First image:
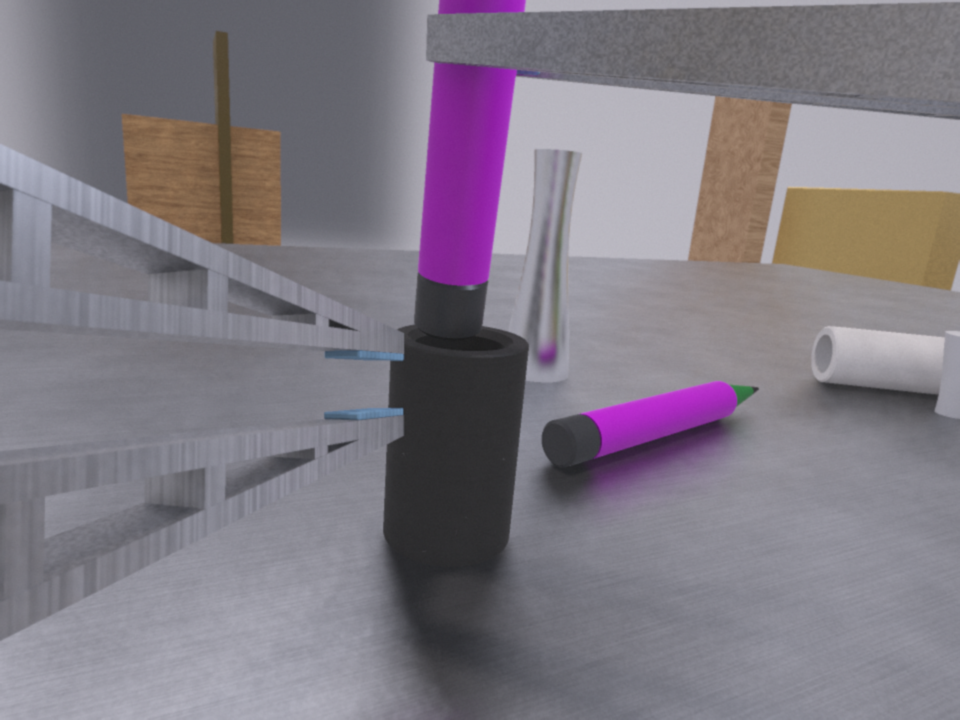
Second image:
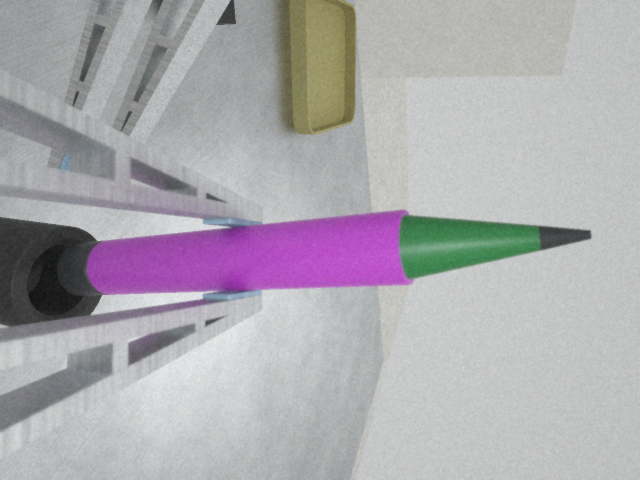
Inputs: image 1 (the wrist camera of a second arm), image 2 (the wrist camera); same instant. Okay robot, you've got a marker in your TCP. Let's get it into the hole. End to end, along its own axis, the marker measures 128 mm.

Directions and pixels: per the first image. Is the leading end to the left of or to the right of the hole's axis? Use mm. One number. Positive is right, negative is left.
-3.1
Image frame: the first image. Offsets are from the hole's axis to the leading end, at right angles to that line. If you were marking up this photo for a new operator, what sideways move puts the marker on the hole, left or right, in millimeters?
Right, 3.1 mm
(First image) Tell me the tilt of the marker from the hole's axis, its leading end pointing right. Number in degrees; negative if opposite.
-2.2
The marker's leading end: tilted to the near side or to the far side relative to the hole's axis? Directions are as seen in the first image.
far side
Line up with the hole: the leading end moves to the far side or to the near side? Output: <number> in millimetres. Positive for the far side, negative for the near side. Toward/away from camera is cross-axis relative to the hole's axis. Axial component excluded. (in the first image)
2.8
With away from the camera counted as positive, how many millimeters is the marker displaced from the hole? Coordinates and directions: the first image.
-2.8 mm
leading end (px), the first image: [447, 327]
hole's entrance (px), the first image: [460, 337]
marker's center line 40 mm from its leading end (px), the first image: [467, 139]
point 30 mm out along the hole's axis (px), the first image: [470, 202]
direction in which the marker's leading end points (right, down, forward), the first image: [-0.12, 0.89, 0.45]
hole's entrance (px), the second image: [65, 280]
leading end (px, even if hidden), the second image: [79, 269]
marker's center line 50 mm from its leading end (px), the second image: [219, 259]
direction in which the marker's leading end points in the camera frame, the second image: [-0.90, 0.07, 0.42]
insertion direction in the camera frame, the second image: [-0.93, -0.11, 0.34]
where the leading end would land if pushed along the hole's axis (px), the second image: [72, 268]
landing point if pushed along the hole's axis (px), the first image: [446, 339]
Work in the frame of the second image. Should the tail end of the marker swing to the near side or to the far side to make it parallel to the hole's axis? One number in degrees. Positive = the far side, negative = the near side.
7.3
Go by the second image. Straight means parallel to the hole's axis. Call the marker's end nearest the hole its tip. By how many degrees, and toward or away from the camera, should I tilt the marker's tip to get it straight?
7.3 degrees, toward the camera.
